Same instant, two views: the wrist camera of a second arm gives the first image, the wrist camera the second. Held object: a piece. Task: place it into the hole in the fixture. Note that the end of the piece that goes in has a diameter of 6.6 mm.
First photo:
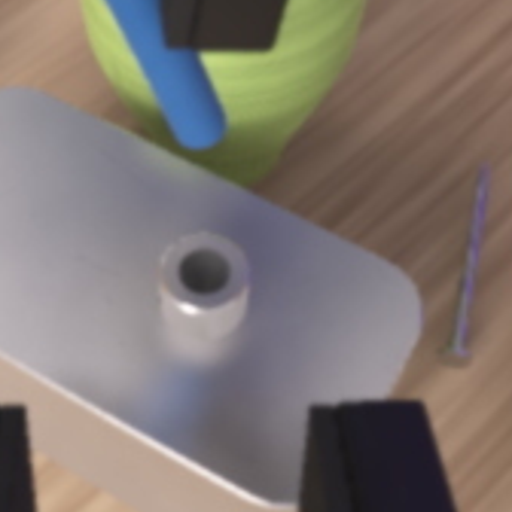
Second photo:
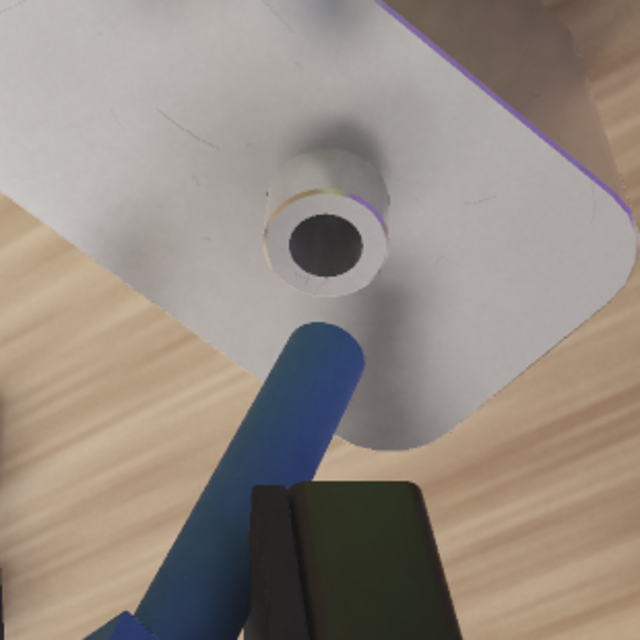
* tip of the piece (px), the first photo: x=200, y=124
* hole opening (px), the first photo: x=204, y=271
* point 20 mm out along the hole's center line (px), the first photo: x=205, y=196
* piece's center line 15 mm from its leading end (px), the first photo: x=166, y=52
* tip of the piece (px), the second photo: x=325, y=356
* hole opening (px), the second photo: x=325, y=246
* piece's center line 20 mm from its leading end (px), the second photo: x=245, y=510
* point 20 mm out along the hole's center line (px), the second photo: x=321, y=360
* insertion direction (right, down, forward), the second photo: [0.14, -0.50, 0.86]
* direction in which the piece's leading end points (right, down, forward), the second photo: [0.39, -0.48, 0.79]
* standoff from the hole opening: 27.3 mm
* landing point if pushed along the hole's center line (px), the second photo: x=331, y=197
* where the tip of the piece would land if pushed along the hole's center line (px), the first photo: x=200, y=236

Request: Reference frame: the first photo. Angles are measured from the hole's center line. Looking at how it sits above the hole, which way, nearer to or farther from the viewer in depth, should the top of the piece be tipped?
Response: Away from the viewer

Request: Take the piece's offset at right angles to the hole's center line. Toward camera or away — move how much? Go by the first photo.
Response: 5.6 mm toward the camera.

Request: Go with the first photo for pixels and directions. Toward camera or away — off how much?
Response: 5.6 mm away from the camera.

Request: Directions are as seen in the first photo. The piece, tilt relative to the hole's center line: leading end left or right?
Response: right

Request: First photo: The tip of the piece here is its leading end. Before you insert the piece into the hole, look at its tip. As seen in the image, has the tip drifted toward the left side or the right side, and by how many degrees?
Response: The right side, 15 degrees

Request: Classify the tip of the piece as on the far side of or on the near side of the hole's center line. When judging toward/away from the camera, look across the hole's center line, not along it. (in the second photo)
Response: near side

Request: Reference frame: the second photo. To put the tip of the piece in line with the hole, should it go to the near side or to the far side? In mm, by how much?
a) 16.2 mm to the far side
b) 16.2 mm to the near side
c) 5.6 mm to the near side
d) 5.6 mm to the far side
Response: d
